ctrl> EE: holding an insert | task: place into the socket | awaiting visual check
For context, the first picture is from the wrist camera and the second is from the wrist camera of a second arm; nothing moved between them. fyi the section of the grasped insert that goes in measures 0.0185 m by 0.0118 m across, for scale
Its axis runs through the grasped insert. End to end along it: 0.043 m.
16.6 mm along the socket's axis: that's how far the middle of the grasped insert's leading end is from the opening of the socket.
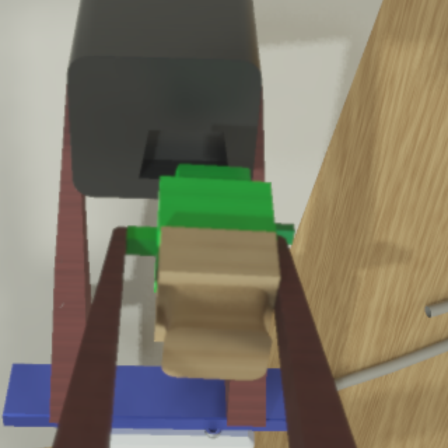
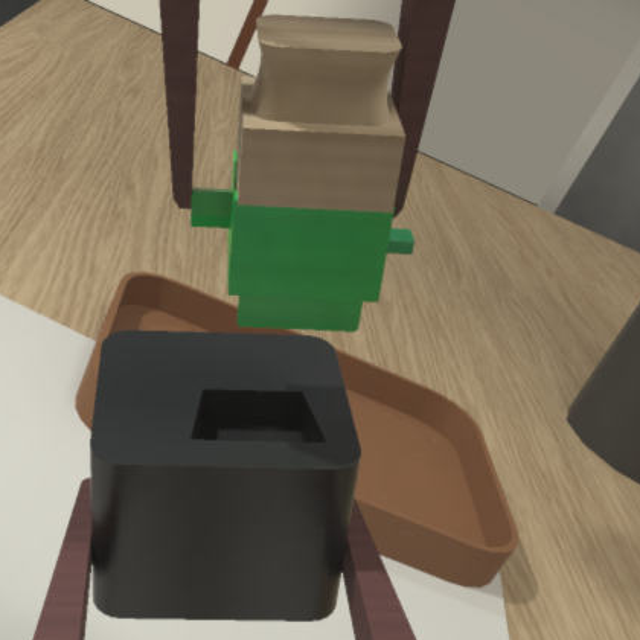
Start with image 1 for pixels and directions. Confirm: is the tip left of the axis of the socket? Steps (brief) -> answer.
Tip at (211, 186), socket at (185, 155)
Gap along the axis ≈ 16.6 mm
Pushed straight in, it lands at (209, 138)
Its miss has a component of 24.7 px right
Scale that way ≈ 4.44 px/mm
Offset = 24.7 / 4.44 = 5.6 mm
=> no

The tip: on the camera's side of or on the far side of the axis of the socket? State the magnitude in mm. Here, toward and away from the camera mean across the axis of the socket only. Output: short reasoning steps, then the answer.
Image 1: tip at (211, 186), socket at (185, 155)
Image 2: tip at (294, 309), socket at (255, 414)
Let g be the gap along the axis, d the offset away from image 1's camera, and s the offset to the right in image 1
s ≈ 5.6 mm
In image 1 it looks 6.4 mm out along the axis: 0.62 g + 0.78 d - 0.02 s = 6.4
In image 2 it looks 16.9 mm out along the axis: 0.82 g - 0.56 d + 0.1 s = 16.9
Solving: g = 16.6 mm, d = -4.9 mm
=> 4.9 mm to the camera's side

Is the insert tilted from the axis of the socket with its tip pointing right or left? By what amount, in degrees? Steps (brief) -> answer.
Tip at (211, 186)
30 mm back along its center line: (214, 296)
If it were straight, that would be at (215, 291)
The difference has a component of 0.6 px left
At about 5.42 px/mm, that's 0.6 / 5.42 = 0.1 mm
Its rear end leans asin(0.1 / 30) = 0° that way
=> 0°

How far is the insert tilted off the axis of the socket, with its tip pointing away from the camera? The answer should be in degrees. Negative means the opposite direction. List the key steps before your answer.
If it were straight, the insert would be seen about 40° from end-on
It's seen about 43° from end-on
Its rear end leans 43 - 40 = 3° away from the camera, so its tip points towards the camera
=> -3
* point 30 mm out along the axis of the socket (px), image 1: (185, 247)
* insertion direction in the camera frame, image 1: [0.00, -0.61, 0.79]
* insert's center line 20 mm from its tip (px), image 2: (308, 193)
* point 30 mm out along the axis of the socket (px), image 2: (271, 245)
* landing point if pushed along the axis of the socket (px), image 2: (285, 397)

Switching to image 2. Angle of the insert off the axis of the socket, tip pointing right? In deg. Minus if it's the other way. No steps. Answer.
0

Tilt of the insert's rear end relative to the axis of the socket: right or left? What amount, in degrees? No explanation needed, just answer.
0°
